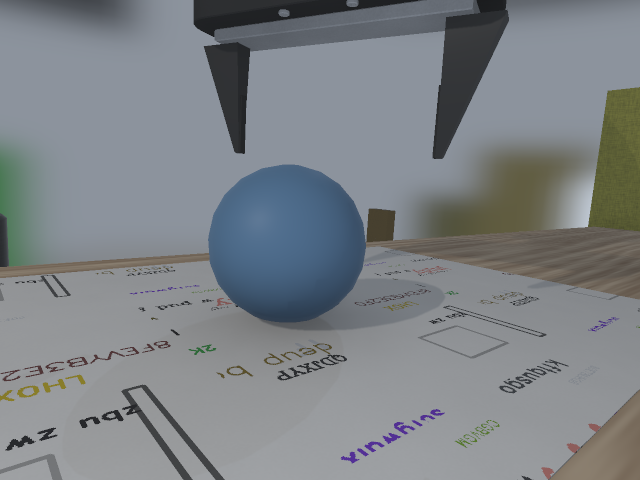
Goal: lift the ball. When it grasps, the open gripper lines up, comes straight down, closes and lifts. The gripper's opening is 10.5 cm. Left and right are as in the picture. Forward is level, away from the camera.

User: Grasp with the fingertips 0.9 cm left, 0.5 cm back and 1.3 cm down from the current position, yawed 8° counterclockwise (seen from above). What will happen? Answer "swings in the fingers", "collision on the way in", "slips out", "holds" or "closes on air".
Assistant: closes on air
